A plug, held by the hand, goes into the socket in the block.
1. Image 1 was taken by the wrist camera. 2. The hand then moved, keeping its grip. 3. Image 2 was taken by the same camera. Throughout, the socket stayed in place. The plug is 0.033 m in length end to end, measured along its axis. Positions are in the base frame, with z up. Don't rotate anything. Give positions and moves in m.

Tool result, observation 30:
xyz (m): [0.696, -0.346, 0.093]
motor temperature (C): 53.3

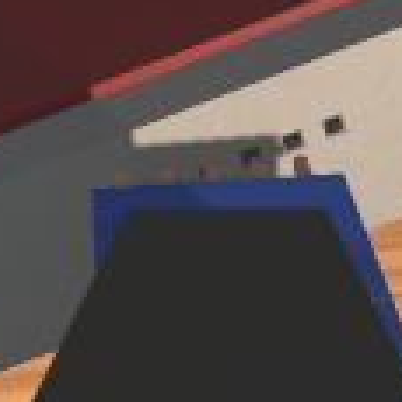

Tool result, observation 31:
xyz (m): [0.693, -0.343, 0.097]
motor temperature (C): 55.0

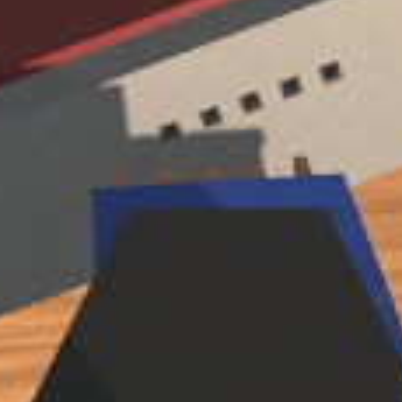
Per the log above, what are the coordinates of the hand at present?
[0.693, -0.343, 0.097]
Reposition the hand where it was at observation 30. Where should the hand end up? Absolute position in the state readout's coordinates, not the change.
[0.696, -0.346, 0.093]
